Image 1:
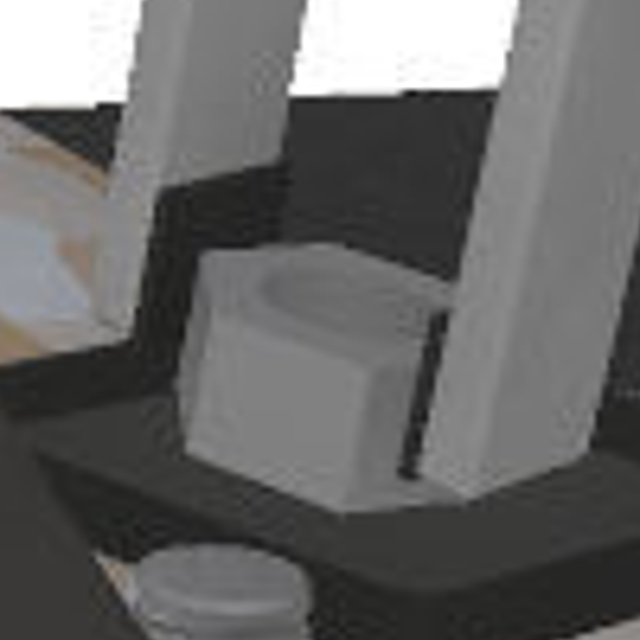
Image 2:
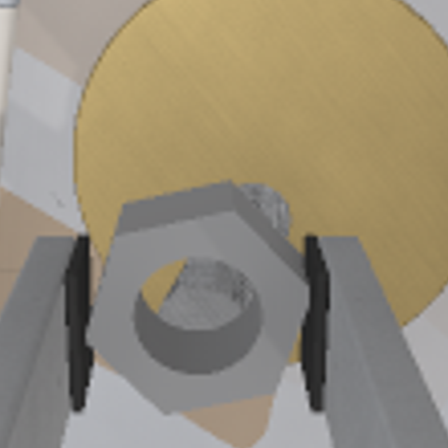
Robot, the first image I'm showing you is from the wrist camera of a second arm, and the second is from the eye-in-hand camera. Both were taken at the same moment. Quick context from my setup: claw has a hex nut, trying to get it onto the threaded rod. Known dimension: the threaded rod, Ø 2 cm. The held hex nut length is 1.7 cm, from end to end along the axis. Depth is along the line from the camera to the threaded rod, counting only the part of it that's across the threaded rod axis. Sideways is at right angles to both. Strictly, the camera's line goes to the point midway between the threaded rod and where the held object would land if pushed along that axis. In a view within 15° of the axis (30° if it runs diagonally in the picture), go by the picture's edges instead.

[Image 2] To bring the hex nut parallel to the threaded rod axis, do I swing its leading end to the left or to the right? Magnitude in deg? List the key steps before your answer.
Leading end at (197, 277)
10 mm back along its center line: (197, 300)
If it were straight, that would be at (186, 299)
The difference has a component of 10.7 px to the right
At about 6.13 px/mm, that's 10.7 / 6.13 = 1.7 mm
Its rear end leans asin(1.7 / 10) = 10° that way, so its leading end points to the left
Answer: 10 deg right
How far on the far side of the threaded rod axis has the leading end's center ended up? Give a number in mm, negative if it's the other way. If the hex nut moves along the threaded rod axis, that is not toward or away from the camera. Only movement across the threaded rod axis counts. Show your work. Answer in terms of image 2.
Image 2: leading end at (197, 277), threaded rod at (203, 333)
Image 1: leading end at (322, 441), threaded rod at (221, 573)
Let g be the gap along the axis, d the offset away from image 2's camera, and s the offset to the right in image 2
s ≈ -5.3 mm
In image 2 it looks -8.5 mm out along the axis: 0.44 g + 0.9 d + 0.03 s = -8.5
In image 1 it looks 15.4 mm out along the axis: 0.94 g - 0.17 d - 0.29 s = 15.4
Solving: g = 12.0 mm, d = -15.1 mm
Answer: -15.1
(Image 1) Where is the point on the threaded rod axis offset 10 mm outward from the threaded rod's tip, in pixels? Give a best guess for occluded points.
(224, 485)
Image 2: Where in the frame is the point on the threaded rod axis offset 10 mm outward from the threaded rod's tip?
(193, 356)
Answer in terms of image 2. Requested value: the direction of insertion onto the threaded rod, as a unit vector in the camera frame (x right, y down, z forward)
[0.19, -0.23, 0.96]
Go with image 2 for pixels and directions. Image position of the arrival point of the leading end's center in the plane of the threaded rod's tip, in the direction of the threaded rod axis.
(209, 254)
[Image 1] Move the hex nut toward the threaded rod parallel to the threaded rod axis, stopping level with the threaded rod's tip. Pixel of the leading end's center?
(318, 543)
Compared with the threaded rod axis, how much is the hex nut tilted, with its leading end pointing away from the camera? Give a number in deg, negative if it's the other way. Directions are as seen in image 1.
7
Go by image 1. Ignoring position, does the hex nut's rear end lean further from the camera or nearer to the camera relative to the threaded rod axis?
Nearer
